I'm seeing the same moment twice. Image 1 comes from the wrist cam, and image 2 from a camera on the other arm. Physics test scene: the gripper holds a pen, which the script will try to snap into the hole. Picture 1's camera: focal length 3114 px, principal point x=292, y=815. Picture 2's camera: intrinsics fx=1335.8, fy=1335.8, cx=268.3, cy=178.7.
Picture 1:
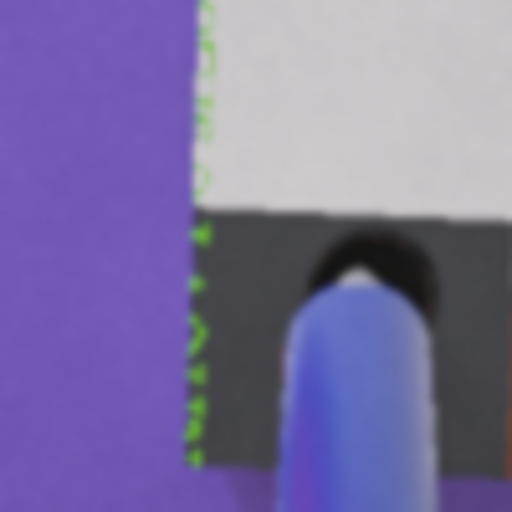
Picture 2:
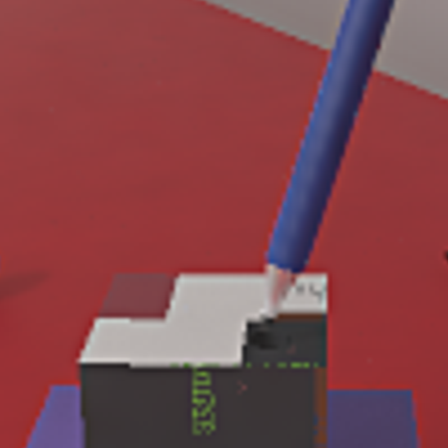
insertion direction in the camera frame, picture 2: [0.01, 0.95, 0.31]
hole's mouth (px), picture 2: x=269, y=339
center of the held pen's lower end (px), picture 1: x=358, y=275

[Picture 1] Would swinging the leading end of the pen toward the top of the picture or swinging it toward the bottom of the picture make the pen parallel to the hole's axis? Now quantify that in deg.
down, 17°
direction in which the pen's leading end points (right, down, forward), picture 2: [-0.29, 0.91, 0.30]
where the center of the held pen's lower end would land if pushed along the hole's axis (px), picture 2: x=263, y=341
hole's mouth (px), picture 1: x=373, y=295

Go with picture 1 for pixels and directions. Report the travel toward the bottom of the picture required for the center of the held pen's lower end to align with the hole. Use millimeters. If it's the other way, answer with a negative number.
+1.3

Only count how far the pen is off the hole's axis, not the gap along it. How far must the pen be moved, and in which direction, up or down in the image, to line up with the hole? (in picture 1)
1.3 mm down
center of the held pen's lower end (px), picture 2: x=263, y=331
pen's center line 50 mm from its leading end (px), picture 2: x=335, y=112
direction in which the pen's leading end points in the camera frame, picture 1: [0.02, -0.45, 0.89]
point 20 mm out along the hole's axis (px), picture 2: x=268, y=251
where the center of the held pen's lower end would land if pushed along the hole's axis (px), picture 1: x=358, y=275
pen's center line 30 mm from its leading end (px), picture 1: x=357, y=425
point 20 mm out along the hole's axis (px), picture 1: x=375, y=295
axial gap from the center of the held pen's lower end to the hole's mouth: 2.4 mm

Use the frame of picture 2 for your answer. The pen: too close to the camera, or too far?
Too close

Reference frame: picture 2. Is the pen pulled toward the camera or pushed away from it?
pulled
